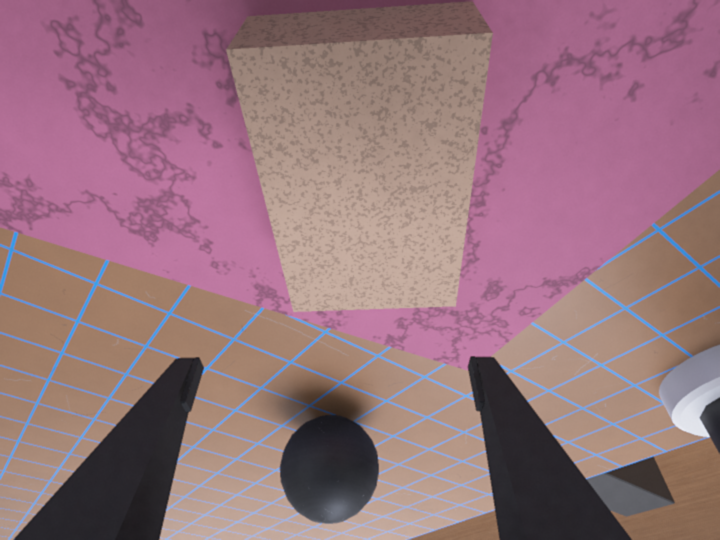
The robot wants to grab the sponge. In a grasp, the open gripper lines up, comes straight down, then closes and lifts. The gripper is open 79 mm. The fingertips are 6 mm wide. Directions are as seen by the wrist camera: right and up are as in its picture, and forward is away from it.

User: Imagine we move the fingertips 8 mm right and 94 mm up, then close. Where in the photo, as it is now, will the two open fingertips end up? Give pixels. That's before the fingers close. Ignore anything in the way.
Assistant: [230, 46] and [496, 41]

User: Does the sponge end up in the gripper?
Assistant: Yes

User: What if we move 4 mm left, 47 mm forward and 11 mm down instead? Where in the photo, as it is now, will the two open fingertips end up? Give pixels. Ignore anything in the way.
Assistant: [233, 365] and [430, 364]

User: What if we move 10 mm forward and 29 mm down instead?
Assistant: [213, 447] and [461, 447]

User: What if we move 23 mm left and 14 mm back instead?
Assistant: [97, 372] and [394, 371]

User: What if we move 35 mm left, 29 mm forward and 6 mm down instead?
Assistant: [135, 362] and [352, 361]

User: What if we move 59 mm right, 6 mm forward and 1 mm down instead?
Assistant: [398, 359] and [654, 358]

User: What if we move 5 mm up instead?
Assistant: [202, 344] and [468, 343]

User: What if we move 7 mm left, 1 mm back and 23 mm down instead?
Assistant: [176, 438] and [444, 438]

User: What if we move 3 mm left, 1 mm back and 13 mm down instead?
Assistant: [189, 406] and [458, 406]
